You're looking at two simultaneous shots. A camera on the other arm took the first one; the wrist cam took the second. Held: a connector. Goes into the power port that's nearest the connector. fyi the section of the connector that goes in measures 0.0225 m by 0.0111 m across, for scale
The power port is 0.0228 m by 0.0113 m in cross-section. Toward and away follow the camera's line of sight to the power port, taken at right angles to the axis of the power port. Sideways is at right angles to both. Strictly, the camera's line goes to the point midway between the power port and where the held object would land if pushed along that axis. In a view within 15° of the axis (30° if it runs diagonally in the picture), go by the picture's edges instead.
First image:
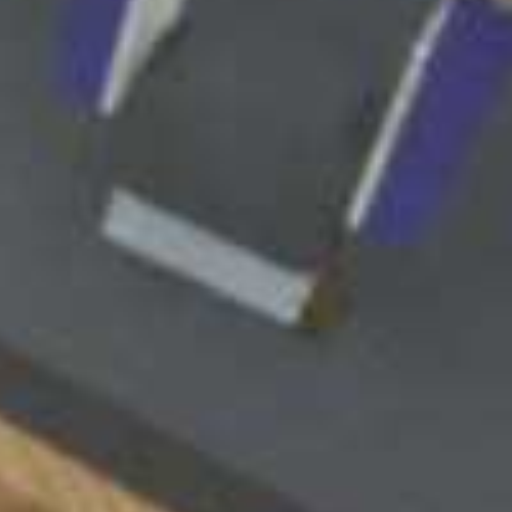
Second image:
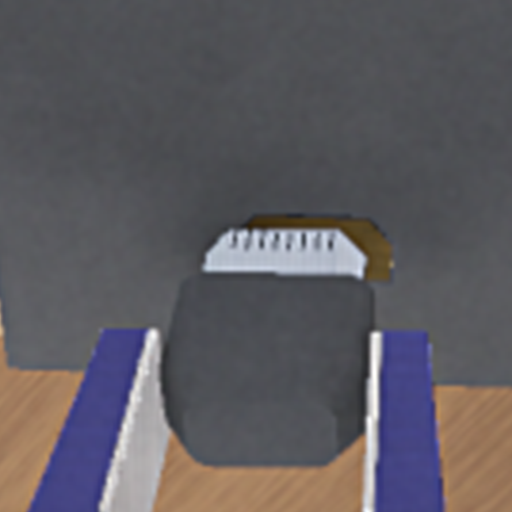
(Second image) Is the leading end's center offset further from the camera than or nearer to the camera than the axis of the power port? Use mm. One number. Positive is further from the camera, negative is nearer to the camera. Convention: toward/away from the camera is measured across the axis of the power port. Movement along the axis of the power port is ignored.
2
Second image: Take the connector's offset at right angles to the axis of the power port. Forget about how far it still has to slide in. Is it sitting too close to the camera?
No
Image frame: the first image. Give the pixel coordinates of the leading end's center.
(214, 246)
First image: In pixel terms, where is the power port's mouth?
(246, 261)
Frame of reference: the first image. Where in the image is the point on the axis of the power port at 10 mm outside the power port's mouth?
(266, 205)
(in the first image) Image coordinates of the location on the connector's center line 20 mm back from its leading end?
(253, 132)
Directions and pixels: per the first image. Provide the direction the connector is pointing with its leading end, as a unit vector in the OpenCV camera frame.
[-0.05, 0.68, 0.73]
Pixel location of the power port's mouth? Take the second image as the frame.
(312, 248)
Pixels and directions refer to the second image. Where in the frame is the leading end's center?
(286, 259)
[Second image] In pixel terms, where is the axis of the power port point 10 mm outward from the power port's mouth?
(306, 297)
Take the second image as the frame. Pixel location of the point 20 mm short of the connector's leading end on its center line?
(270, 368)
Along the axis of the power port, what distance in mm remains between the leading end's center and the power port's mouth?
1 mm
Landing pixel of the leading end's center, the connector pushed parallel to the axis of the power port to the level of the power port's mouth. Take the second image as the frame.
(287, 254)
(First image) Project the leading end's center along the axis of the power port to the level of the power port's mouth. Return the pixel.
(212, 253)
